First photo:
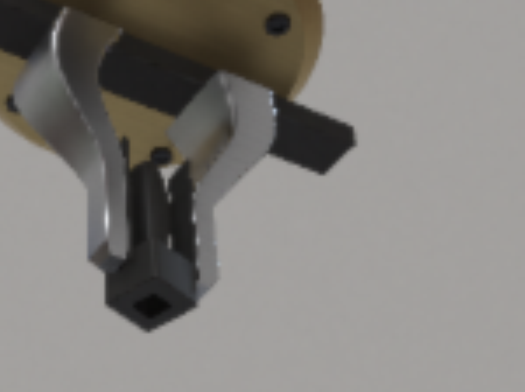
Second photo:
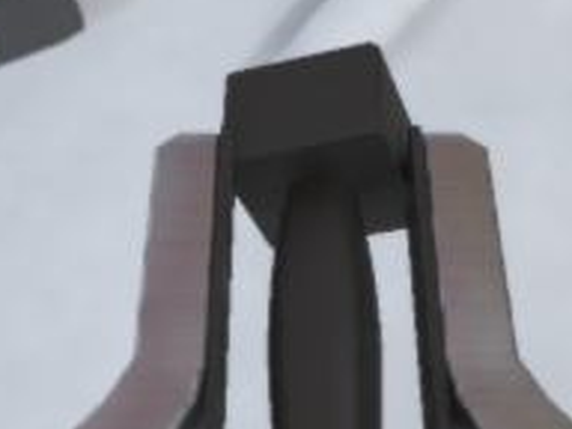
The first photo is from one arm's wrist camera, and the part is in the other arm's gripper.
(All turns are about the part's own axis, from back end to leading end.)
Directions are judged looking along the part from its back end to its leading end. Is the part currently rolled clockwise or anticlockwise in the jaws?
Anticlockwise
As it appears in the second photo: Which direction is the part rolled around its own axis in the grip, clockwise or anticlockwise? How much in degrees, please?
Anticlockwise, 19 degrees
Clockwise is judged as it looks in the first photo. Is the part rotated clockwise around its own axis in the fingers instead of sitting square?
Yes
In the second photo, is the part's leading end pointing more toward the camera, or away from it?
Away
